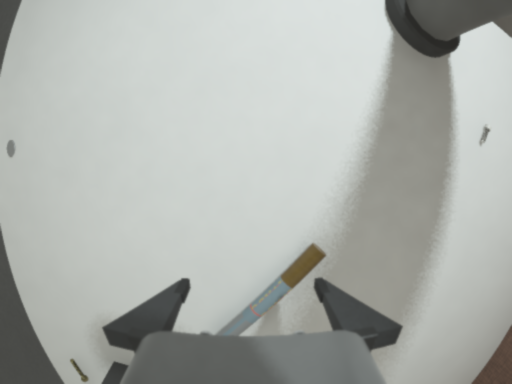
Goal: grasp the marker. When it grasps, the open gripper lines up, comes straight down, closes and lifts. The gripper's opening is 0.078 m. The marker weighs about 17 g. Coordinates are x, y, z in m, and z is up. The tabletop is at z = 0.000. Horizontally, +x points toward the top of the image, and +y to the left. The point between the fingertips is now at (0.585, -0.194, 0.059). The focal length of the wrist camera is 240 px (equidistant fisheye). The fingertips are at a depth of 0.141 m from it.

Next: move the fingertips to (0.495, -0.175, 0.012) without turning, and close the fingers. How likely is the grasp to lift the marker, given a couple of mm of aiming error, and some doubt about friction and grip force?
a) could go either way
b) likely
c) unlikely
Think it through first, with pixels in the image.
Open fingertips: (194, 331) and (273, 333)
Their height above the table: 0.012 m
Way in: clear.
The fingers overlap it by 0.004 m from their tips.
They meet a corner or a slope.
That's too steep for friction to hold.
Answer: c
